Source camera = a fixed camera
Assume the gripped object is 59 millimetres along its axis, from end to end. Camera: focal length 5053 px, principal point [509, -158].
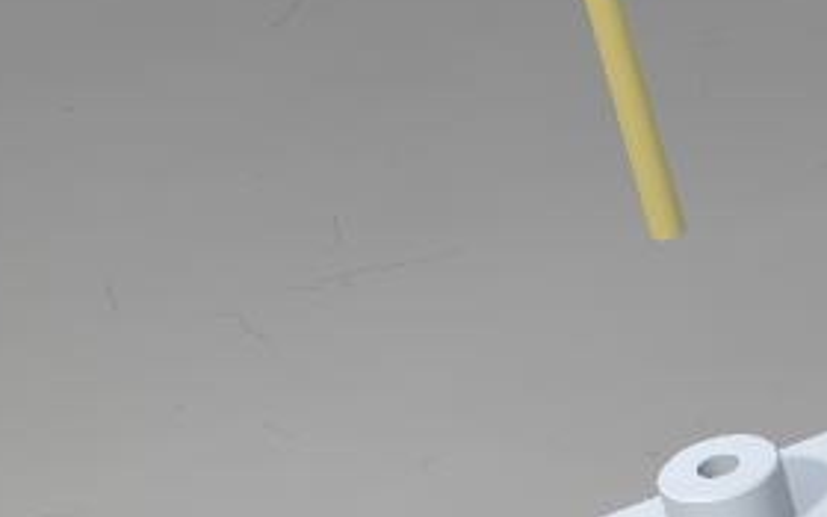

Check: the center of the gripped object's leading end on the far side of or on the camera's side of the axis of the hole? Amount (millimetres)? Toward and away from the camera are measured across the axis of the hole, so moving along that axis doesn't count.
far side, 3 mm
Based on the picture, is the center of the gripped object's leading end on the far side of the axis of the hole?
yes
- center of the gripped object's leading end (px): [669, 231]
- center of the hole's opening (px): [718, 466]
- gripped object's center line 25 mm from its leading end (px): [614, 35]
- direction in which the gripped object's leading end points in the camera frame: [0.25, 0.90, 0.35]
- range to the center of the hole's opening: 58.4 cm
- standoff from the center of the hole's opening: 29 mm
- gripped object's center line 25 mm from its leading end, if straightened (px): [616, 35]
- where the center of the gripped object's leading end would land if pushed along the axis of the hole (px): [728, 449]
